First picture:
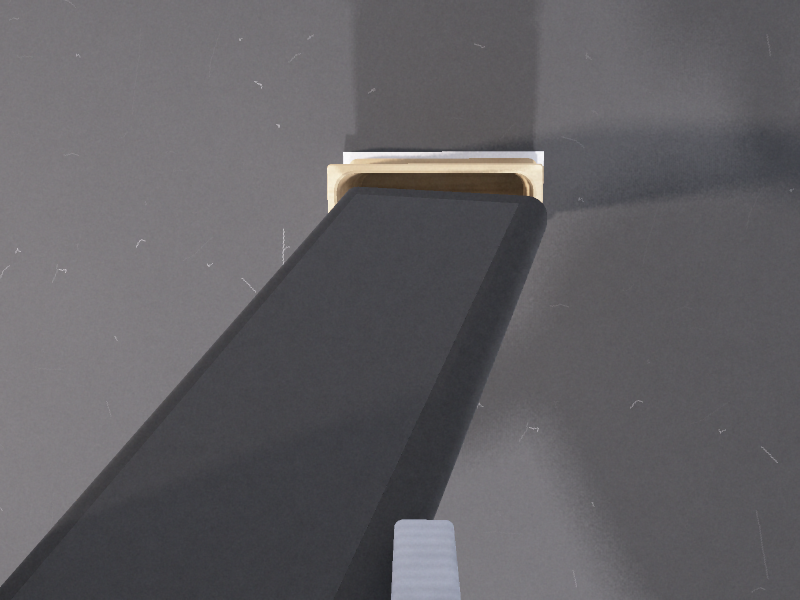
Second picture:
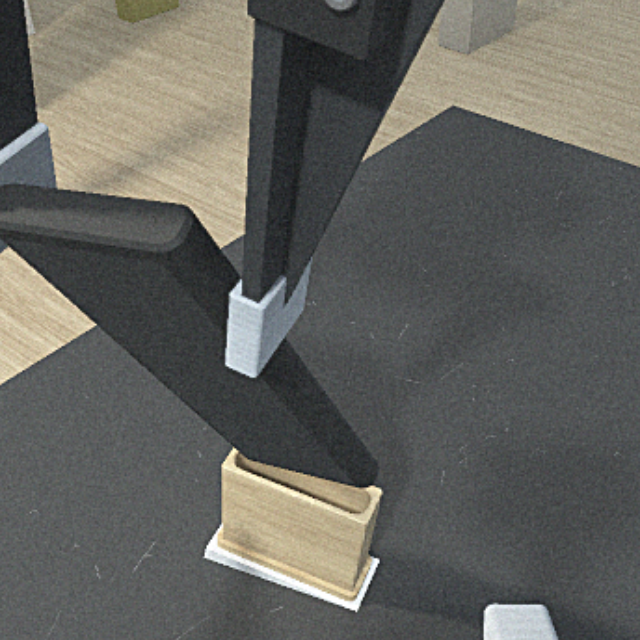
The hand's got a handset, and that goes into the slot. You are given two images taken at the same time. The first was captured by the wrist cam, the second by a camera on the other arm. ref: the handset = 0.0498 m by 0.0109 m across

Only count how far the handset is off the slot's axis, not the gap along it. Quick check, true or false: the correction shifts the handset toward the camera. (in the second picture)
False
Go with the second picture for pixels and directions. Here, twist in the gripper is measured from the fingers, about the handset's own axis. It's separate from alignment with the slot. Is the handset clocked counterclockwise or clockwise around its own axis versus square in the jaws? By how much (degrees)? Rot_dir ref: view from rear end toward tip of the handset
Counterclockwise, 6°
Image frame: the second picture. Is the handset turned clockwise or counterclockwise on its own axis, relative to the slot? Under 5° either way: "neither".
neither
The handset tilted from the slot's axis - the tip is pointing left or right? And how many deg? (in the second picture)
Right, 22°
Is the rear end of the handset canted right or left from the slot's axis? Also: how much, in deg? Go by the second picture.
Left, 22°
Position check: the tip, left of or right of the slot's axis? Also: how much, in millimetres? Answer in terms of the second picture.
Right, 1.9 mm
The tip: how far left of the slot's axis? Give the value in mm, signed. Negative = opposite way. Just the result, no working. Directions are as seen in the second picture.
-1.9
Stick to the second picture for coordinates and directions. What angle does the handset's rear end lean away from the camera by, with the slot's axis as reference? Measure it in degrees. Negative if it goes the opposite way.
-19
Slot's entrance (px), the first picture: [433, 195]
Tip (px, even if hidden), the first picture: [442, 209]
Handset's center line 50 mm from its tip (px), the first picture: [365, 332]
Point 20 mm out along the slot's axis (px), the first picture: [429, 198]
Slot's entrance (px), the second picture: [302, 477]
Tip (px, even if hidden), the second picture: [310, 460]
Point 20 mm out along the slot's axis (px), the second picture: [306, 441]
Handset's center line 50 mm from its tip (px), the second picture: [252, 397]
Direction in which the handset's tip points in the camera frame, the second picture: [0.25, 0.45, 0.86]
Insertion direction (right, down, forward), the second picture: [-0.14, 0.70, 0.70]
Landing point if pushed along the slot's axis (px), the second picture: [306, 486]
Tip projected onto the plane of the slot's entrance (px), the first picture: [445, 207]
